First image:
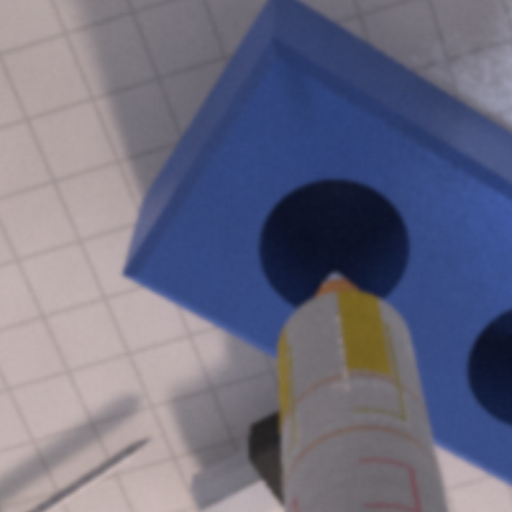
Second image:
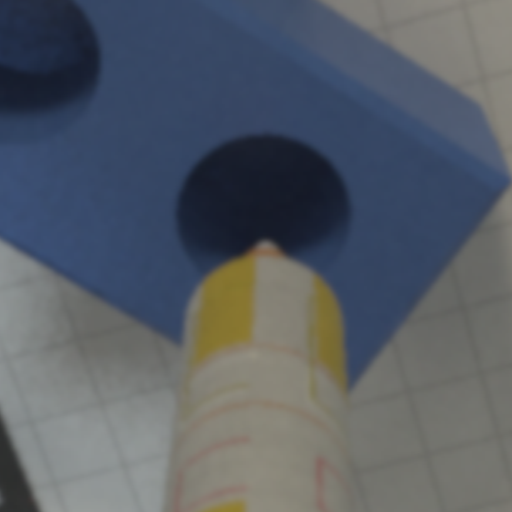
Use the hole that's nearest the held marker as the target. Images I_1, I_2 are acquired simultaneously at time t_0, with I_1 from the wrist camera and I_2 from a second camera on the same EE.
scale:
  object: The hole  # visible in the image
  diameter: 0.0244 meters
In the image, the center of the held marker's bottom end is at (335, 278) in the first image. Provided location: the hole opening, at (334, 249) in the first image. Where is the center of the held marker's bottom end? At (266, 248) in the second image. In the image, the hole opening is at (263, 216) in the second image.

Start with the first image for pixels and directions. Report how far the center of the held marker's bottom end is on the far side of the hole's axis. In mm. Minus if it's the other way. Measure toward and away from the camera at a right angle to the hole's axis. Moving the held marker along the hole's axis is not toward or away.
0

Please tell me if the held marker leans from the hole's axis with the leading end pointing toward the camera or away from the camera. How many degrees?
0°
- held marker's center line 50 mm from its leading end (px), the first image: (357, 451)
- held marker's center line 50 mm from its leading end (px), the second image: (260, 437)
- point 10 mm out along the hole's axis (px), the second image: (265, 245)
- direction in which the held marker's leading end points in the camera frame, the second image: [0.05, -0.34, 0.94]
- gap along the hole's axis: 11 mm
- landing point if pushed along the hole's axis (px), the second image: (264, 216)
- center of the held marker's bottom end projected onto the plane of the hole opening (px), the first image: (333, 249)
